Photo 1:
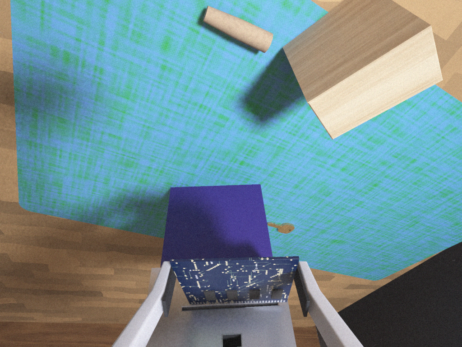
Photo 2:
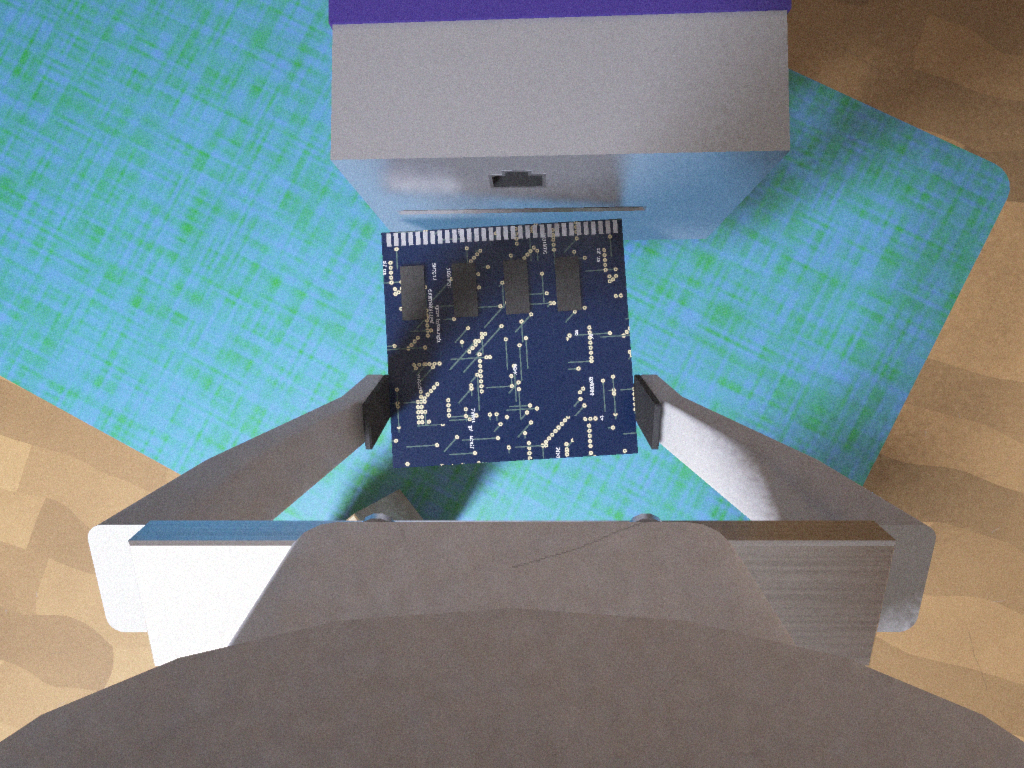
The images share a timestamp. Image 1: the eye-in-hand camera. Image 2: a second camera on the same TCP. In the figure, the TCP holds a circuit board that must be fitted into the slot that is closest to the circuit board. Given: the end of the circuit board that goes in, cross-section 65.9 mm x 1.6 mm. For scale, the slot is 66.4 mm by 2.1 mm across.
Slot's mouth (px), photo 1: (230, 306)
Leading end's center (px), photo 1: (238, 302)
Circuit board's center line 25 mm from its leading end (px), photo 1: (236, 288)
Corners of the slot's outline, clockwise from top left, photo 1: (183, 306), (276, 301), (277, 305), (182, 310)
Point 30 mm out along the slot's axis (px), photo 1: (230, 289)
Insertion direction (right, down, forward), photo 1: [-0.01, 0.69, 0.73]
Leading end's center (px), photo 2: (501, 226)
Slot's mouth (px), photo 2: (520, 210)
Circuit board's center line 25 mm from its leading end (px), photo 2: (506, 316)
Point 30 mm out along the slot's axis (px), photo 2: (520, 319)
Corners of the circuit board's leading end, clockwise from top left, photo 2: (385, 232), (617, 218), (616, 220), (386, 234)
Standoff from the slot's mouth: 4 mm
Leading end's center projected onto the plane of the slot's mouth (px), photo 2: (501, 212)
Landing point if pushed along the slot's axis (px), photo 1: (237, 304)
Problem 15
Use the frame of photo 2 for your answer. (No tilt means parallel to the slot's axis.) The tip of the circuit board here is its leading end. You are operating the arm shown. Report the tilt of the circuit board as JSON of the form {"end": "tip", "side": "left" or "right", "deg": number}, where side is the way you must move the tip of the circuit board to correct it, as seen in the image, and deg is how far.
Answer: {"end": "tip", "side": "right", "deg": 3}
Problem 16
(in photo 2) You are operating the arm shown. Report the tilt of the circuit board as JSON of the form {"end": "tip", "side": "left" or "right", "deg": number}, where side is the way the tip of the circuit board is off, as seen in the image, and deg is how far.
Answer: {"end": "tip", "side": "left", "deg": 3}
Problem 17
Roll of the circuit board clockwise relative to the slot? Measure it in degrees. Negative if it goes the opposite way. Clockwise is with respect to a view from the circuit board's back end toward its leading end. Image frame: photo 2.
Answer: 3
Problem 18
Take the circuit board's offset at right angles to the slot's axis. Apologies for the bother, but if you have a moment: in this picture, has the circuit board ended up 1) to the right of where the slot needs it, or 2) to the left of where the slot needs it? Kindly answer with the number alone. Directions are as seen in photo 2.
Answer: 2
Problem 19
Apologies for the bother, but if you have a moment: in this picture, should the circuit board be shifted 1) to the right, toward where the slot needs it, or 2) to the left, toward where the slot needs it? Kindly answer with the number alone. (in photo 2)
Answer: 1
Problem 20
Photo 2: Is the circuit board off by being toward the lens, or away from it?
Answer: Away from the lens, 1 mm.
